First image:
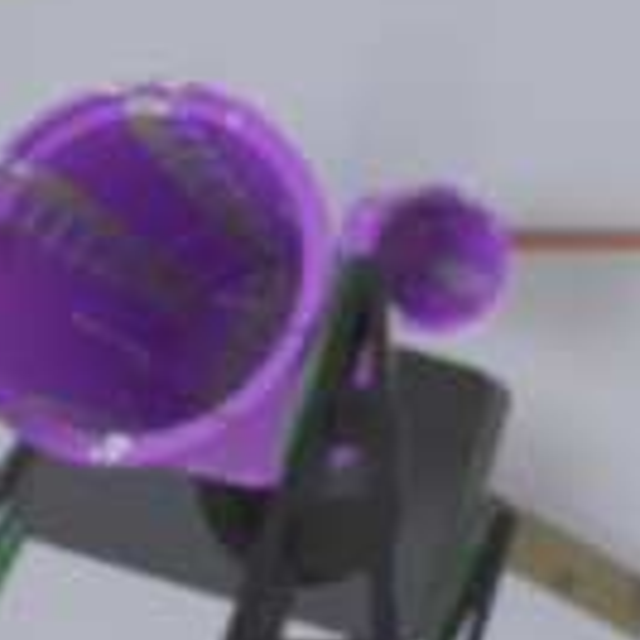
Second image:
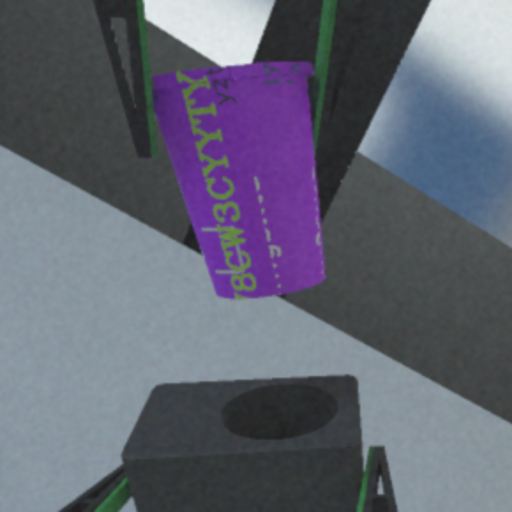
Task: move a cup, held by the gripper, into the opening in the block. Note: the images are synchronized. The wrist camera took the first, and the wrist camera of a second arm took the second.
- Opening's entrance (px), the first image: [306, 471]
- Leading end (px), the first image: [280, 372]
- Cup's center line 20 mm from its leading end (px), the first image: [218, 326]
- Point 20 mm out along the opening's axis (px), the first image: [264, 465]
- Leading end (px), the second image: [271, 284]
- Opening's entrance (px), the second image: [280, 409]
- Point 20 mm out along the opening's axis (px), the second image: [269, 330]
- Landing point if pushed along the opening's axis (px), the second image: [284, 390]
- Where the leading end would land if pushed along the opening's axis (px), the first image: [335, 391]
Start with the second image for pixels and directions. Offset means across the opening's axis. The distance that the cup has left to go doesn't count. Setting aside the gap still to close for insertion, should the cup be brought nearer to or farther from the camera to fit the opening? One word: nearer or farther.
nearer
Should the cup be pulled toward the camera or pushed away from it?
pulled
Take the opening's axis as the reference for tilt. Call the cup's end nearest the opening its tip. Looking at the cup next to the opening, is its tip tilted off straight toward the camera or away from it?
Its tip is tilted off toward the camera.
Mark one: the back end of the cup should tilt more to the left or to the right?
right
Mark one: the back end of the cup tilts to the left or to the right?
left
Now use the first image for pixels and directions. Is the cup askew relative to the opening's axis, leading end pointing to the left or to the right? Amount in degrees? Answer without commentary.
4° right
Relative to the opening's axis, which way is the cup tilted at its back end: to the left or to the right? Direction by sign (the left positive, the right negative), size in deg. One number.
4
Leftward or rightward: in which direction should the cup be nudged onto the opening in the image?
Leftward
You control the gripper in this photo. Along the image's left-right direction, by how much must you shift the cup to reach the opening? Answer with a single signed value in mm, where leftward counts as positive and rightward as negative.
+3.2 mm
